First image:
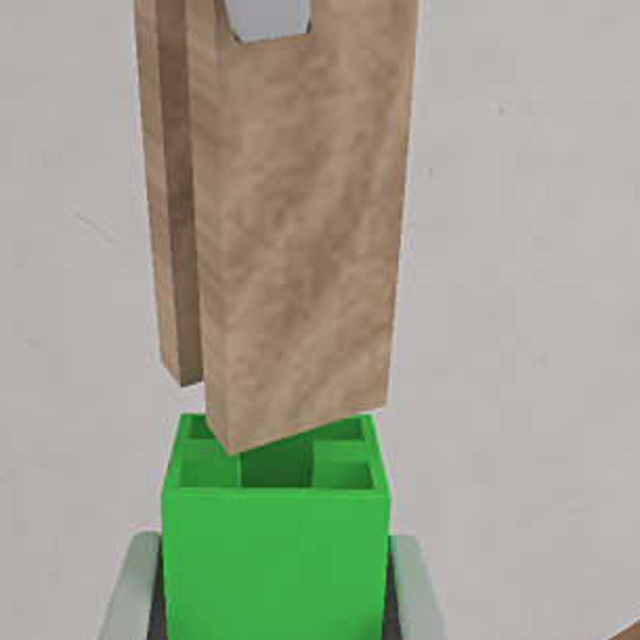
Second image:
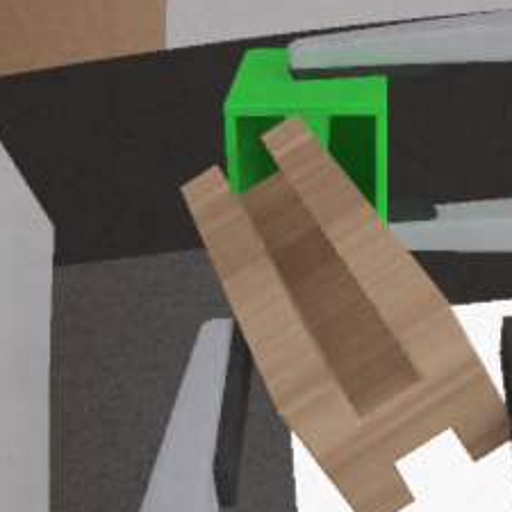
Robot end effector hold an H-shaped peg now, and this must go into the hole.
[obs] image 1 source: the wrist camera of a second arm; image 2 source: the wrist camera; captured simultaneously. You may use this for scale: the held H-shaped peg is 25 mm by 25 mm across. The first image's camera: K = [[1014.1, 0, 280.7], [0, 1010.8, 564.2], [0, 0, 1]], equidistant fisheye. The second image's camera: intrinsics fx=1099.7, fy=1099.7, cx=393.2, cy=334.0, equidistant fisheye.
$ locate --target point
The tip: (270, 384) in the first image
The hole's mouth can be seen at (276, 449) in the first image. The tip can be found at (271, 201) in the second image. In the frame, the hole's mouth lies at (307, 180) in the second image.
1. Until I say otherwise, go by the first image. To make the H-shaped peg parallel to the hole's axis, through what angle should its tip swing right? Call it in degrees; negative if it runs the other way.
0
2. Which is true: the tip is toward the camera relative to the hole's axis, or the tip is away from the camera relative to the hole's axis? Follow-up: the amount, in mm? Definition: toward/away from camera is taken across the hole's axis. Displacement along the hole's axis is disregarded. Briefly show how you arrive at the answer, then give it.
The first image: tip at (270, 384), hole at (276, 449)
The second image: tip at (271, 201), hole at (307, 180)
Let g be the gap along the axis, d the offset away from the first image's camera, and s the offset to the right in the first image
s ≈ -1.0 mm
In the first image it looks 9.8 mm out along the axis: 0.92 g + 0.39 d = 9.8
In the second image it looks -6.2 mm across the axis (right is positive): -0.99 d - 0.17 s = -6.2
Solving: g = 7.9 mm, d = 6.4 mm
Answer: 6.4 mm away
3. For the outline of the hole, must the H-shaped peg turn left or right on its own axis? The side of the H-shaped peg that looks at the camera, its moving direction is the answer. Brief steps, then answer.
Across its tip, its midline runs from (196, 407) to (340, 363)
Matched to the hole, that would run from (190, 384) to (350, 384)
So it's rolled about 27° right
Answer: left
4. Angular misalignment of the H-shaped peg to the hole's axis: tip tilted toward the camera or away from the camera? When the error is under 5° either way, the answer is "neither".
away
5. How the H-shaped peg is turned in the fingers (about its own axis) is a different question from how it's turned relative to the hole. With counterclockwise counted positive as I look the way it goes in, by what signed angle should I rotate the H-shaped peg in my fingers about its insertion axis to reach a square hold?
-27°
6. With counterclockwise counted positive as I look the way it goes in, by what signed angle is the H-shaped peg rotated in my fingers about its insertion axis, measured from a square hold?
27°
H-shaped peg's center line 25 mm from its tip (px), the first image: (269, 237)
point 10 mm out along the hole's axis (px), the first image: (276, 385)
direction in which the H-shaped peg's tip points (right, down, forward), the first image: [0.00, 0.67, 0.74]
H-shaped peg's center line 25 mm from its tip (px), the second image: (305, 257)
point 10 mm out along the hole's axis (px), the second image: (304, 200)
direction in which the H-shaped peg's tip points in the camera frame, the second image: [-0.32, -0.48, 0.82]
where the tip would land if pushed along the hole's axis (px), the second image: (274, 185)
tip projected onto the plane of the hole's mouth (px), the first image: (270, 433)
